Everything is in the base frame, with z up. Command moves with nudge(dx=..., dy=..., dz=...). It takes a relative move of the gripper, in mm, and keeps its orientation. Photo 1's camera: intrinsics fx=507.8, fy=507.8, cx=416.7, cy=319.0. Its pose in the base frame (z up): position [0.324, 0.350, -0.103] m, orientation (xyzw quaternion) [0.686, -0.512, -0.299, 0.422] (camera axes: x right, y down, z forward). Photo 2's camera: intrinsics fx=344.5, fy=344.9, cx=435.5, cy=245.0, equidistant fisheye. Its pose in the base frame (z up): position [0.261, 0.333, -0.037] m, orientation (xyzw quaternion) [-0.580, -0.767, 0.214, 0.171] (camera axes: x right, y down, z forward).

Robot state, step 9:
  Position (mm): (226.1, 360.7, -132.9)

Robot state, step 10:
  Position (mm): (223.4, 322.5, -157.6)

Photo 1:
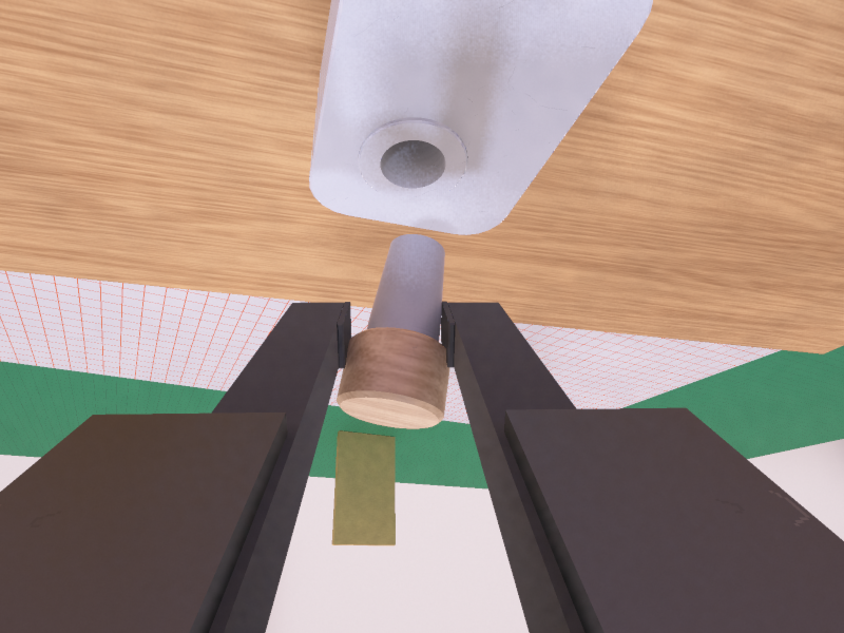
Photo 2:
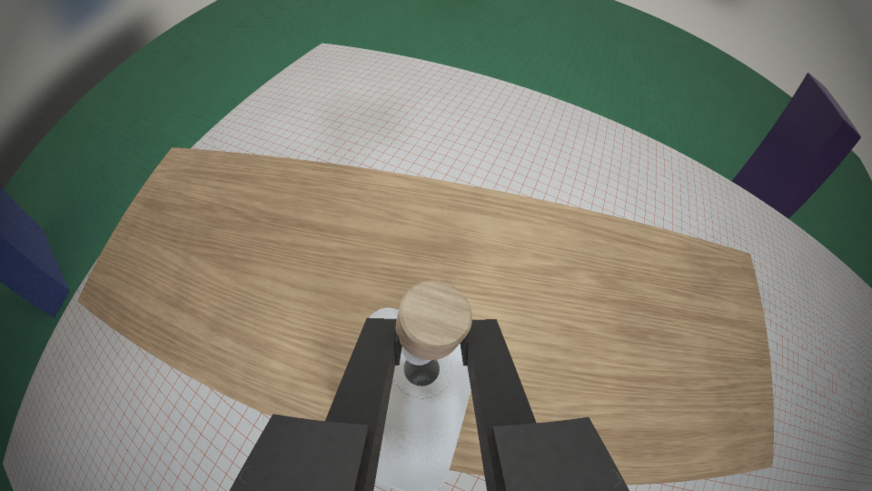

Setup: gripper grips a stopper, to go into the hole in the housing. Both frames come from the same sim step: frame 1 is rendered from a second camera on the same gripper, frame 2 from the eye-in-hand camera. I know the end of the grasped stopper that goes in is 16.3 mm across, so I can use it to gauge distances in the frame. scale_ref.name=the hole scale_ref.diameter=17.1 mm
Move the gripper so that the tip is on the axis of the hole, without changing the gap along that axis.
nudge(dx=2.9, dy=1.5, dz=0.0)

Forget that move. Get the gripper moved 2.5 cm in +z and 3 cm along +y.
nudge(dx=0.0, dy=30.0, dz=25.0)
